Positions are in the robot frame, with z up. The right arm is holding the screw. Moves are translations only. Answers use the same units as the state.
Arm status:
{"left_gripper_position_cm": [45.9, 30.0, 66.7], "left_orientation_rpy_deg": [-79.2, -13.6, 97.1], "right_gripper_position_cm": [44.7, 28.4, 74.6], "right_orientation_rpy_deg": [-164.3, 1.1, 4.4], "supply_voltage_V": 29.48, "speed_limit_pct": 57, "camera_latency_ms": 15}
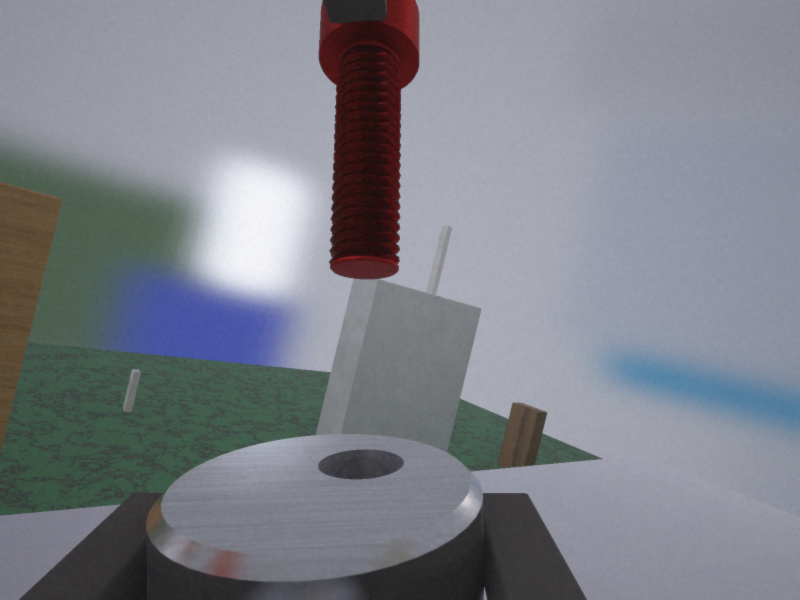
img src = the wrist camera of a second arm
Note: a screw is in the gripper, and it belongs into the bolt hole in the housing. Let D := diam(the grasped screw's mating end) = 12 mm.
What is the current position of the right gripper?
[44.7, 28.4, 74.6]
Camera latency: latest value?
15 ms
